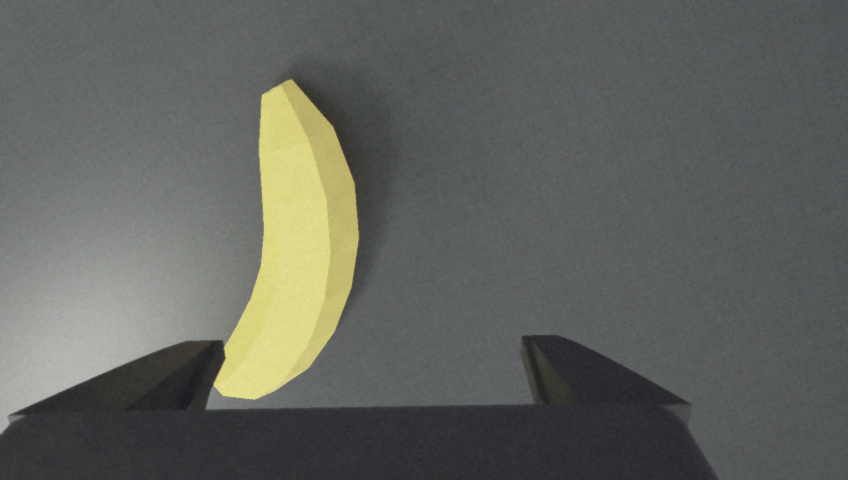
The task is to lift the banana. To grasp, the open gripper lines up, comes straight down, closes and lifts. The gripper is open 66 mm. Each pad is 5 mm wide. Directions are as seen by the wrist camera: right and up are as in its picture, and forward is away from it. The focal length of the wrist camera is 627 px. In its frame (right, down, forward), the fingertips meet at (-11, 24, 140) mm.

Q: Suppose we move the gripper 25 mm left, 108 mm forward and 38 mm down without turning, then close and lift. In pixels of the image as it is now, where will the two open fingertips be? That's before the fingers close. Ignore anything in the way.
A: (248, 397) and (415, 394)

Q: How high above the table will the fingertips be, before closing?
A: 14 mm

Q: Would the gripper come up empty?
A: Yes.

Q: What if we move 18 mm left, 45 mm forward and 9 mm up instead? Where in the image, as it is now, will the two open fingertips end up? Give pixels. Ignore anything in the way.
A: (214, 292) and (437, 289)

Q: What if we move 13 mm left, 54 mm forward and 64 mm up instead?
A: (237, 112) and (450, 110)

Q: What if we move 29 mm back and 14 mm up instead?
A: (172, 299) and (546, 294)

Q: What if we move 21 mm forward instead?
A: (251, 334) and (508, 330)

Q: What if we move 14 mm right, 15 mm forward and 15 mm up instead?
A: (302, 276) and (569, 272)

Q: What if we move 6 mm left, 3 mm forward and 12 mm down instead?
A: (202, 399) and (492, 394)
